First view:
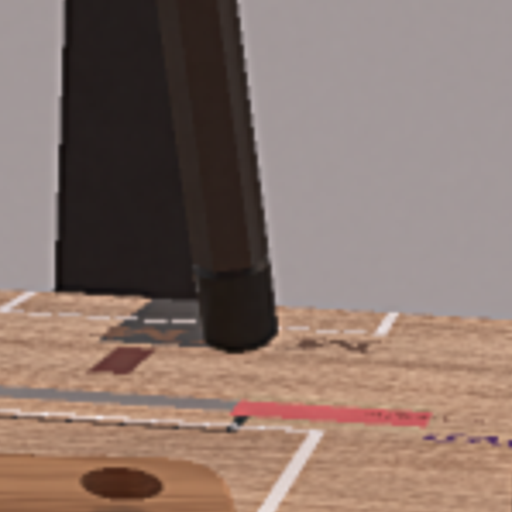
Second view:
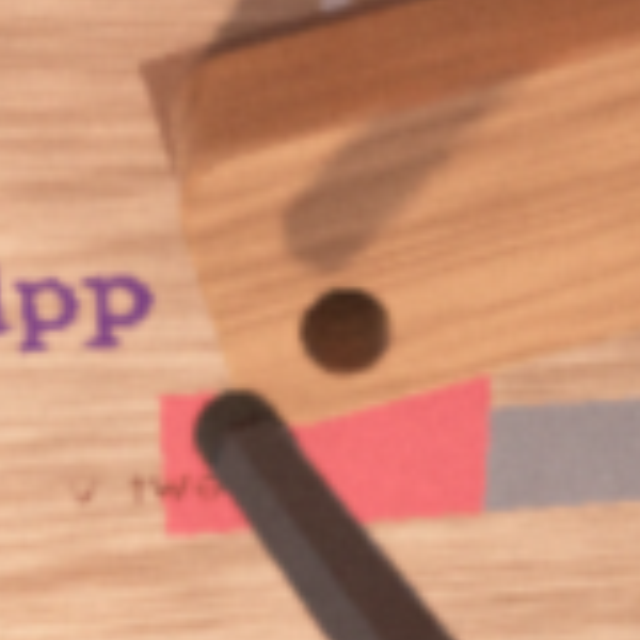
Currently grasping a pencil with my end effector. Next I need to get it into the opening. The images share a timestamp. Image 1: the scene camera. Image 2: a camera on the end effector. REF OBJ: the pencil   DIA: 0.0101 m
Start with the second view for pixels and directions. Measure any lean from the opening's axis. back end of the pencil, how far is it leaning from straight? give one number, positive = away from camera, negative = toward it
-3°

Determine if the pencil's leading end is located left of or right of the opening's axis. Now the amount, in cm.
1.46 cm left

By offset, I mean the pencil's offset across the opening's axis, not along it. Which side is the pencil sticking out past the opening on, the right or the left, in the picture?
left

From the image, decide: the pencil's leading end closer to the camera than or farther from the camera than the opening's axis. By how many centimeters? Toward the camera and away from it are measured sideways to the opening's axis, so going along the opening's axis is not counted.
0.12 cm farther
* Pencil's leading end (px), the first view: (241, 341)
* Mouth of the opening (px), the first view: (121, 483)
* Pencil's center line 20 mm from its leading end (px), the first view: (223, 199)
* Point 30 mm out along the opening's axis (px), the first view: (136, 273)
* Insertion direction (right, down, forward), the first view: [-0.07, 0.89, 0.45]
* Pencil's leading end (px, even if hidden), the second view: (234, 428)
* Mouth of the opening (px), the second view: (346, 331)
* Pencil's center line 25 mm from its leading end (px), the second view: (290, 504)
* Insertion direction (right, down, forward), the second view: [-0.15, -0.47, 0.87]
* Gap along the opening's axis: 2.13 cm
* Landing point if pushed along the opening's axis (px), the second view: (227, 358)
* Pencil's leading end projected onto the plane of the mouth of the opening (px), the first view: (229, 488)

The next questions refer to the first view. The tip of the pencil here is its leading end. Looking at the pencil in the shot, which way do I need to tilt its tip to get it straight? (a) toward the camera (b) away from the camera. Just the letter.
a

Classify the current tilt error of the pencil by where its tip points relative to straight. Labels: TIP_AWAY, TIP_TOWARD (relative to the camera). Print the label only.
TIP_AWAY
